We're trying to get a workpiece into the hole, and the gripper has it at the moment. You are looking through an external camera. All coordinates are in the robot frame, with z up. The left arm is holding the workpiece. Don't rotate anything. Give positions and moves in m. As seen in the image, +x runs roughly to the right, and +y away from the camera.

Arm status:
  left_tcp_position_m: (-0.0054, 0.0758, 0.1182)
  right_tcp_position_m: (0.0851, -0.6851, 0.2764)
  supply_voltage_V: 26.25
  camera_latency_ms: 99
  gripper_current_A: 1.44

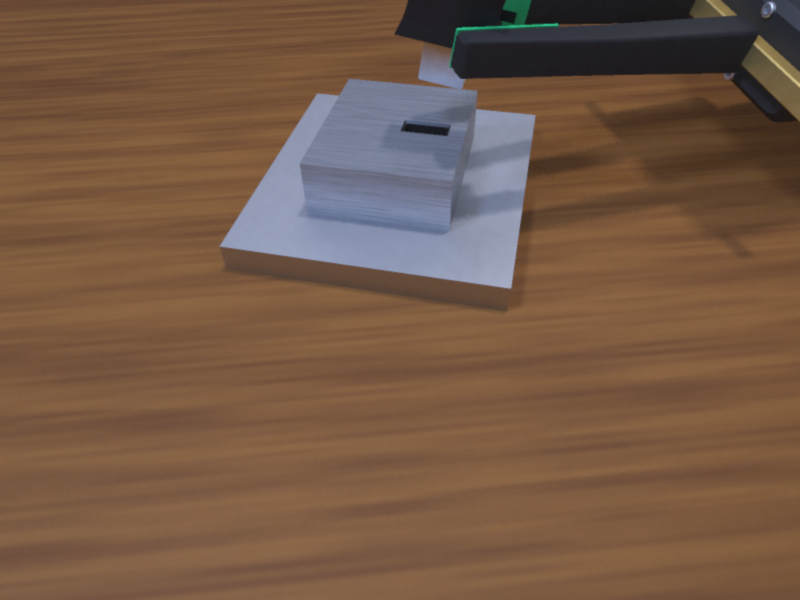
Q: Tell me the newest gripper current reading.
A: 1.44 A

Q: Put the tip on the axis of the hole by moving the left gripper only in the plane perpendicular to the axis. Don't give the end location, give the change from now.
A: (-0.0051, 0.0020, 0.0000)

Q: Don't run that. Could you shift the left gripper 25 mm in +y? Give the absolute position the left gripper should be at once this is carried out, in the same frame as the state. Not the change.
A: (-0.0054, 0.1008, 0.1182)
